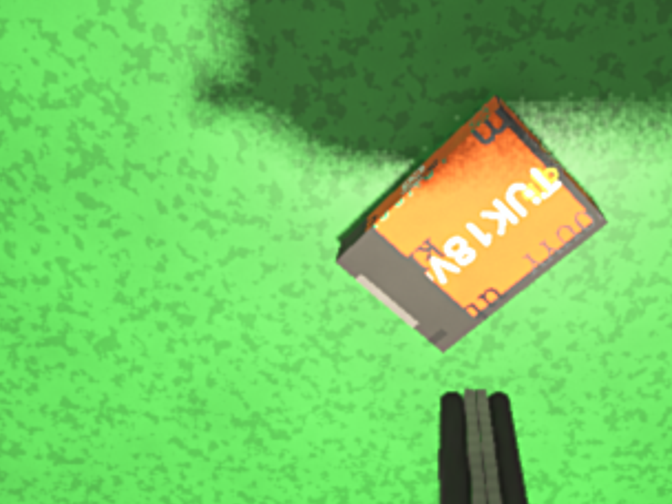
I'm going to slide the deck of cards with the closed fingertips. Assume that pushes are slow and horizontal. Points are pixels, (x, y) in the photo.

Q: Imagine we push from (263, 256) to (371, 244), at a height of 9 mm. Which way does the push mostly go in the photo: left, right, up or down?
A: right

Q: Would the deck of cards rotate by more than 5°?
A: No.
